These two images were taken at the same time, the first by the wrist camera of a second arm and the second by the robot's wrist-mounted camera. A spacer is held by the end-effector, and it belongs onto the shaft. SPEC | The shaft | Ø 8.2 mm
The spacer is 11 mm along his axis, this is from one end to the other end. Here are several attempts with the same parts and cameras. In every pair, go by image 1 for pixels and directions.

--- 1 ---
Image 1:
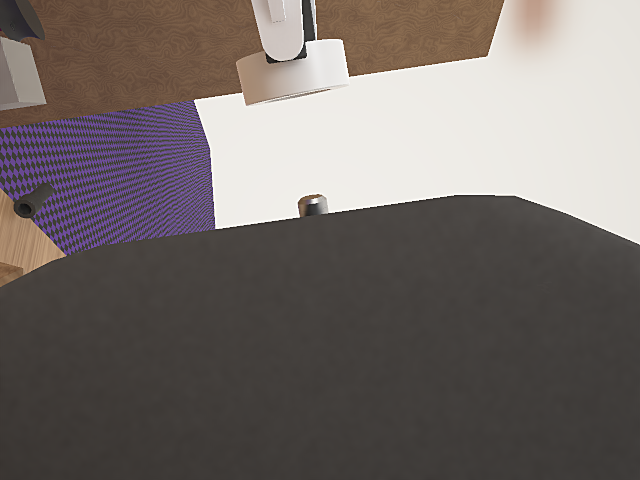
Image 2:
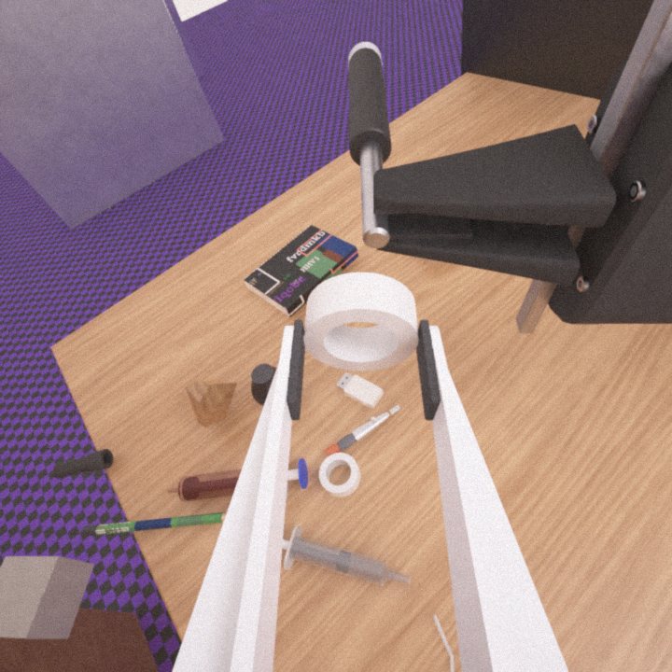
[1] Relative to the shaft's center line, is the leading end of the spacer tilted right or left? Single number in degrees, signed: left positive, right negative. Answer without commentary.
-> -2
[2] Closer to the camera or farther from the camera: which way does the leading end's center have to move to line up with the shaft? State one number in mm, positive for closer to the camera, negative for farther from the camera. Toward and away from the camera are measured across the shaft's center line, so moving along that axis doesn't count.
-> 5
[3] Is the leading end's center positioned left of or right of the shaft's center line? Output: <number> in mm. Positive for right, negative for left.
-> 1
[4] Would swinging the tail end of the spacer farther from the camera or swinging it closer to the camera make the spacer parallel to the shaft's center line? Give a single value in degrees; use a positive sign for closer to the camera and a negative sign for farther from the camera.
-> 1
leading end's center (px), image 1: (297, 95)

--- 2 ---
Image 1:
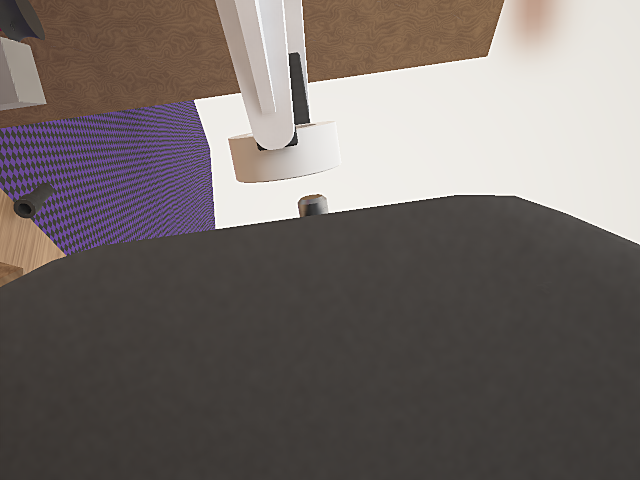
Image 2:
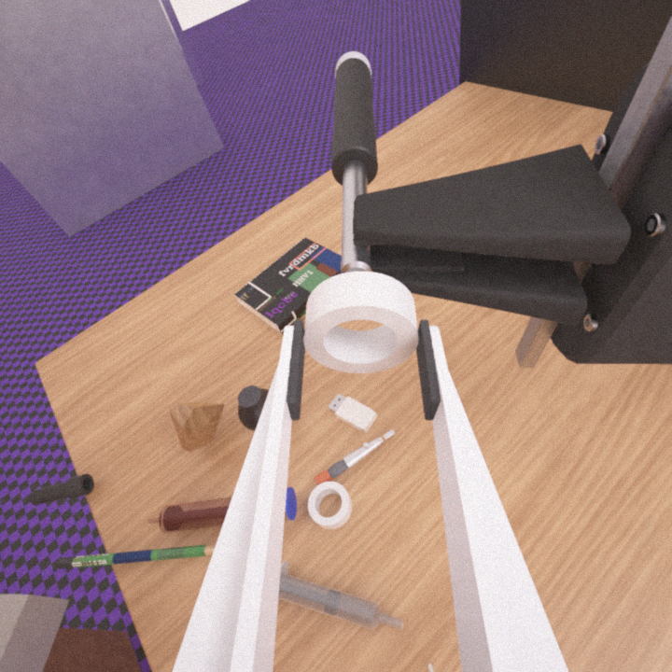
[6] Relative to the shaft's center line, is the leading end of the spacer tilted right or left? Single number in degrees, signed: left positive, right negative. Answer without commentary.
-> 0
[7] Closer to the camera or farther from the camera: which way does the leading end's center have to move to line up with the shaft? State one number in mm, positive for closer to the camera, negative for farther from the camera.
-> 0
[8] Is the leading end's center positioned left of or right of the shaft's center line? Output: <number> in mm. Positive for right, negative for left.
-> -5
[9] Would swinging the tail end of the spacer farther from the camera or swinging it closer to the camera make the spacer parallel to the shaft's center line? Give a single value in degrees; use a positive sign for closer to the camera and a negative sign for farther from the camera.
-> 0
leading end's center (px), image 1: (289, 171)

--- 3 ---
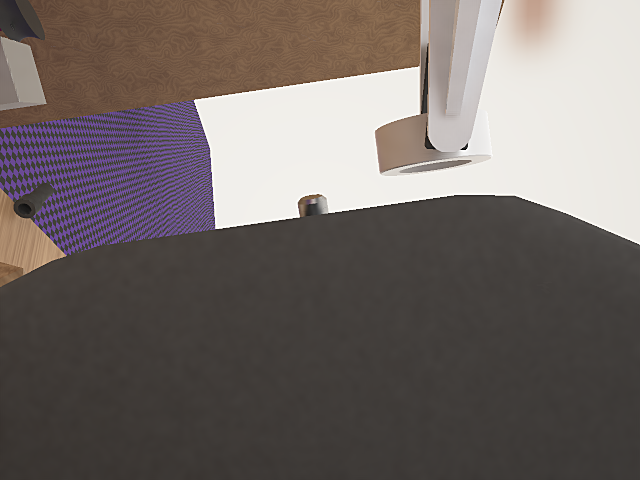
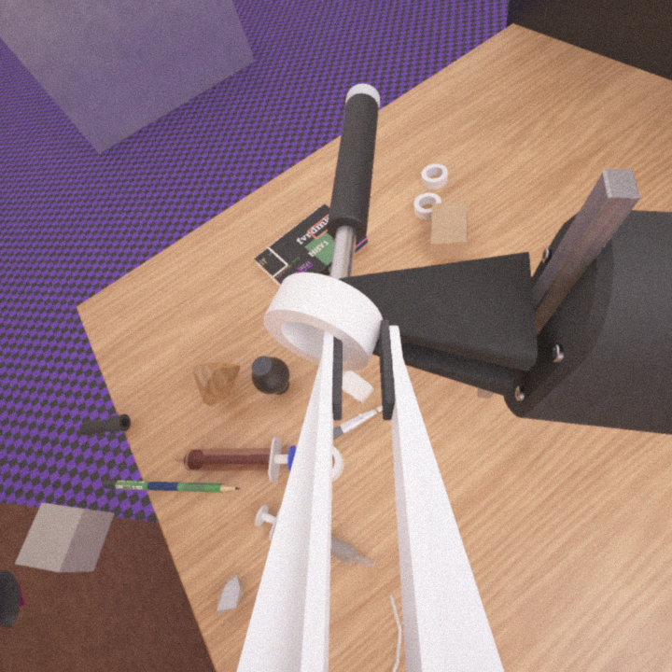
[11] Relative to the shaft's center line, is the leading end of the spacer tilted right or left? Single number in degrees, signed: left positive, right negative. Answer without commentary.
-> 0
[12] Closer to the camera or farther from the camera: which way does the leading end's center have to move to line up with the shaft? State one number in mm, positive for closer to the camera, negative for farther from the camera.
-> -2
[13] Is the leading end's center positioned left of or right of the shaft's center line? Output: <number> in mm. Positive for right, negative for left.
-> 33
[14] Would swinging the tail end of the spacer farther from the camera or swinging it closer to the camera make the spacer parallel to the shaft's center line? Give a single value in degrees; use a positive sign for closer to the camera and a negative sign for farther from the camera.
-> 15
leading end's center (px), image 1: (434, 166)

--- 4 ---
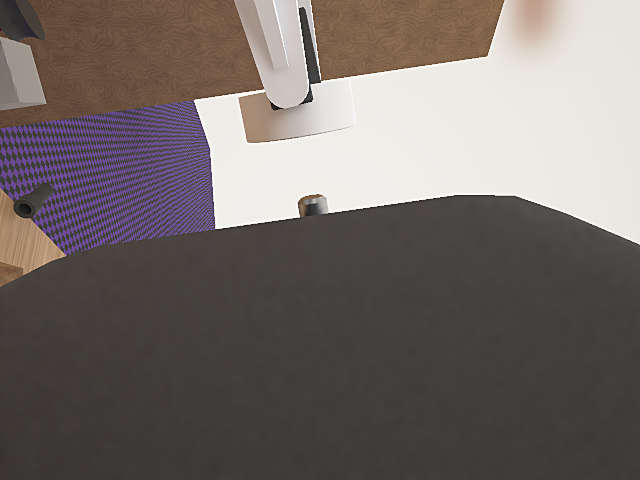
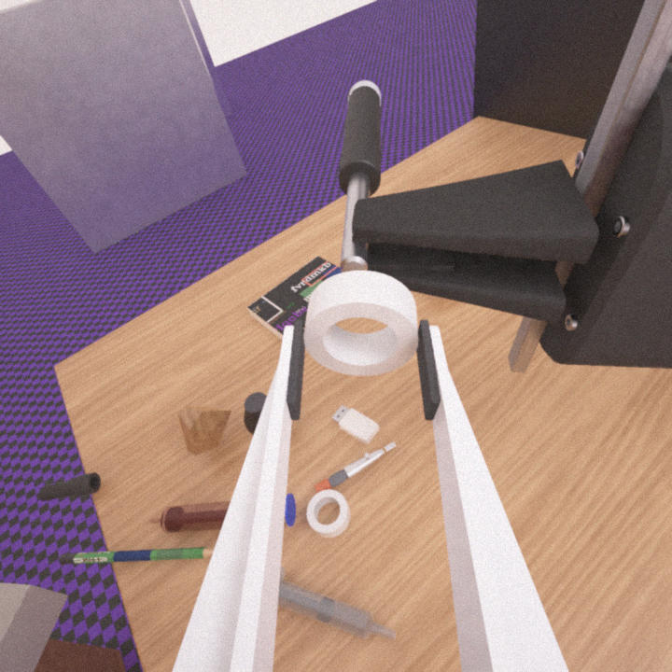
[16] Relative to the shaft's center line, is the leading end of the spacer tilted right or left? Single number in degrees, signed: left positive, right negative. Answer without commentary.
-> 0
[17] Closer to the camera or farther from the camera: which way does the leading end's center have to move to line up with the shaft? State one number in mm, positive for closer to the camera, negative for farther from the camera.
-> -3
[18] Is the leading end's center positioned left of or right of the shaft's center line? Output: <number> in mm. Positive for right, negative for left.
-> 0
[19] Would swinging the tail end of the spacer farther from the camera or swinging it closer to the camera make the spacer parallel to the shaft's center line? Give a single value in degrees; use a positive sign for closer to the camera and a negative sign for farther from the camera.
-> 0
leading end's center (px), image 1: (301, 133)
